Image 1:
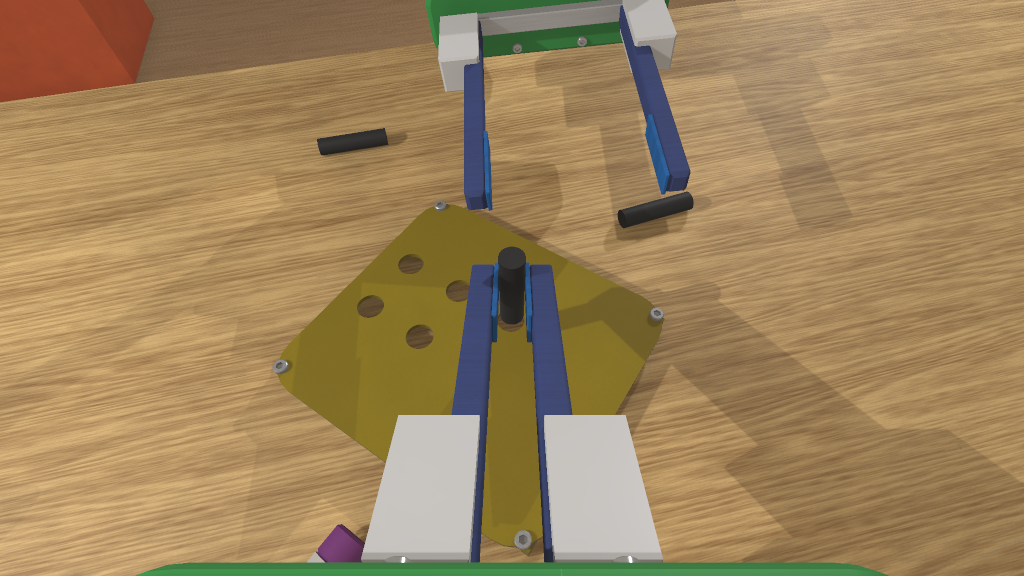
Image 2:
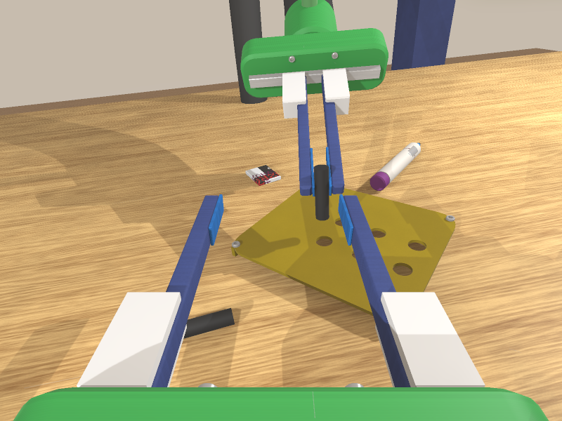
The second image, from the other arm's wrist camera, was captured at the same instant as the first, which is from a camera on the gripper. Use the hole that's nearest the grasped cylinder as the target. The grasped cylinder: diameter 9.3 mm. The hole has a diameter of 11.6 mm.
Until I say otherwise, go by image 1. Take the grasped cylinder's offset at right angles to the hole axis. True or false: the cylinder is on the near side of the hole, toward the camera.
True
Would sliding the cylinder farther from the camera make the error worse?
No
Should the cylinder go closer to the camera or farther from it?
Farther
